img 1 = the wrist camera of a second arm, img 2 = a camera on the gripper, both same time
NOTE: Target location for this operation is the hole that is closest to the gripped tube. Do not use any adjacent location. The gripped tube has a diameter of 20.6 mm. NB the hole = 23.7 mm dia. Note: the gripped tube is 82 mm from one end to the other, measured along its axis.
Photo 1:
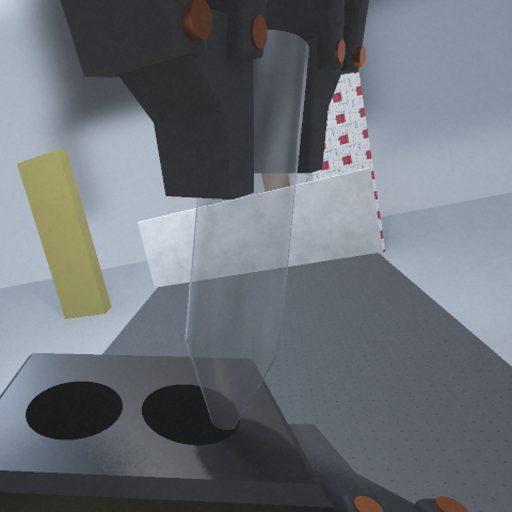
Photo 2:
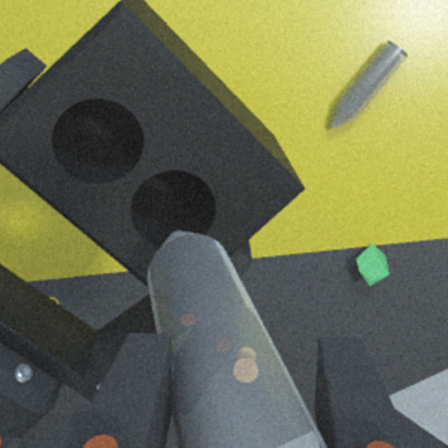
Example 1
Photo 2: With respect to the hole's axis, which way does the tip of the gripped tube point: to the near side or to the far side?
Far side

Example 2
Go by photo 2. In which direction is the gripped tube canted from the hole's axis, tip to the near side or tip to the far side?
Far side

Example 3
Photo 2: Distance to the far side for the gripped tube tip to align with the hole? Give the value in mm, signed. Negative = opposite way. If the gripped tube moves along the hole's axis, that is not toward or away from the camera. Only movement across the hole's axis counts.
-8.8

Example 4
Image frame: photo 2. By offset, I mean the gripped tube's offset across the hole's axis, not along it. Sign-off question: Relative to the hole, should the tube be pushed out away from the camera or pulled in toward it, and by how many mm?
In toward the camera, 8.8 mm

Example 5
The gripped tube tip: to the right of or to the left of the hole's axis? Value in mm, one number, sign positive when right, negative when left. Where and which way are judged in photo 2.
1.2

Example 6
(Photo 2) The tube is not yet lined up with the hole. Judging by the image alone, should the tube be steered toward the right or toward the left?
Toward the left
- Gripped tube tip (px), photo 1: (223, 423)
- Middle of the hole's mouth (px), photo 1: (189, 410)
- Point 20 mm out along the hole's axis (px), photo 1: (192, 334)
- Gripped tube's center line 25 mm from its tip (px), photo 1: (233, 316)
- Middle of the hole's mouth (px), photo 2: (173, 210)
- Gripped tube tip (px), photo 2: (177, 239)
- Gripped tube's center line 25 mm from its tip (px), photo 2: (194, 287)
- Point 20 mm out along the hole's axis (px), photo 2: (173, 248)
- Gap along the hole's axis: 0.6 mm
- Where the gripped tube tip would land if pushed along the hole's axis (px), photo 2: (177, 238)
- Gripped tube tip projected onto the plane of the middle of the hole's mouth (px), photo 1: (223, 426)

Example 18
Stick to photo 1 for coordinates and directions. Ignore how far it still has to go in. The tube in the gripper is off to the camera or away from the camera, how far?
To the camera, 4.0 mm.

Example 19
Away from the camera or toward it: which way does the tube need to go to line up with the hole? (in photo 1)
away
